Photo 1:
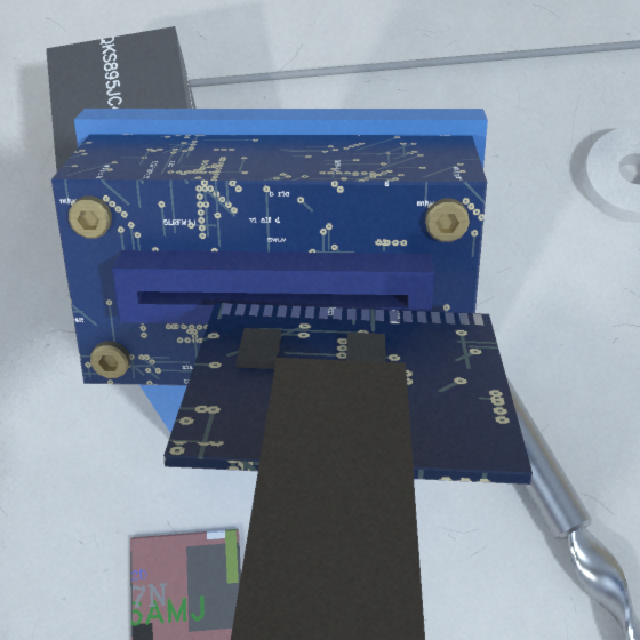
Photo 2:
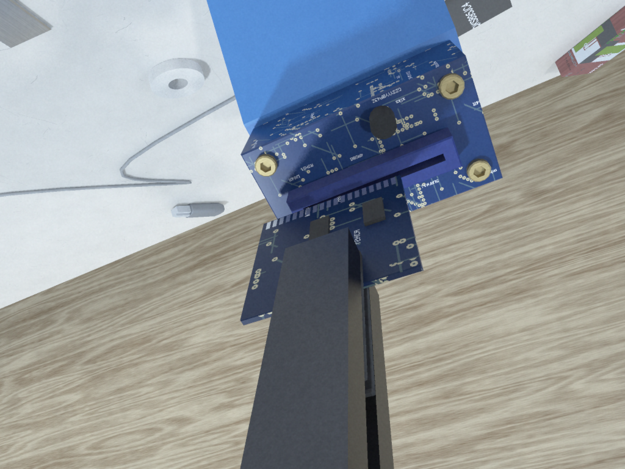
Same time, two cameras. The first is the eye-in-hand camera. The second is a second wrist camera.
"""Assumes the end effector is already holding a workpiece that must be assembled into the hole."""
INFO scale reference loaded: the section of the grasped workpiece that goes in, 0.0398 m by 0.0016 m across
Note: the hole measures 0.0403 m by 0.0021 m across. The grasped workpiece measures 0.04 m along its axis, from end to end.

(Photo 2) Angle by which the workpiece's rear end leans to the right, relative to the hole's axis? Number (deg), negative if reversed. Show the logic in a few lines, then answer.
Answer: Leading end at (330, 202)
10 mm back along its center line: (329, 221)
If it were straight, that would be at (329, 220)
The difference has a component of 0.6 px to the right
At about 3.94 px/mm, that's 0.6 / 3.94 = 0.2 mm
Its rear end leans asin(0.2 / 10) = 1° that way, so its leading end points to the left
Answer: +1
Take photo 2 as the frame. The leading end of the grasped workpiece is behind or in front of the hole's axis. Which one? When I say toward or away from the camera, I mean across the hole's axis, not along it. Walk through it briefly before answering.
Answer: Photo 2: leading end at (330, 202), hole at (371, 185)
Photo 1: leading end at (350, 312), hole at (271, 299)
Let g be the gap along the axis, d the offset away from photo 2's camera, and s the offset to the right in photo 2
s ≈ -11.1 mm
In photo 2 it looks 3.4 mm out along the axis: 0.43 g + 0.9 d + 0.09 s = 3.4
In photo 1 it looks -0.3 mm out along the axis: 0.46 g - 0.87 d - 0.17 s = -0.3
Solving: g = 2.4 mm, d = 3.8 mm
Answer: behind
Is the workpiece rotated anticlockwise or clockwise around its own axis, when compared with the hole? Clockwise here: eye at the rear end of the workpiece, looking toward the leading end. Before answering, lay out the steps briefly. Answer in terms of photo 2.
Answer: Across its leading end, its midline runs from (265, 225) to (400, 177)
Matched to the hole, that would run from (266, 227) to (399, 175)
So it's rolled about 2° clockwise
Answer: clockwise
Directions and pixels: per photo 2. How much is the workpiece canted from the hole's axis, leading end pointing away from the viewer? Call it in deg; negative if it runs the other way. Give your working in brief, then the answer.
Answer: Leading end at (330, 202)
10 mm back along its center line: (329, 221)
If it were straight, that would be at (329, 220)
The difference has a component of 1.3 px away from the viewer
At about 3.45 px/mm, that's 1.3 / 3.45 = 0.4 mm
Its rear end leans asin(0.4 / 10) = 2° that way, so its leading end points toward the viewer
Answer: -2
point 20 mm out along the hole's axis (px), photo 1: (258, 369)
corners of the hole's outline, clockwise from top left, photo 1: (136, 291), (408, 294), (408, 307), (138, 304)
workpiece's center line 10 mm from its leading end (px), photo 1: (349, 344)
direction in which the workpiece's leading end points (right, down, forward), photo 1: [0.06, -0.48, 0.88]
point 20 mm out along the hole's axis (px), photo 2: (375, 221)
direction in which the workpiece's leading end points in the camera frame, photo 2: [0.05, -0.54, 0.84]
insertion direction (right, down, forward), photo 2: [0.06, -0.51, 0.86]
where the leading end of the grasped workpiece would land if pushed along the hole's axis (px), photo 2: (330, 198)
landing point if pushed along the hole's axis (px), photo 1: (351, 305)
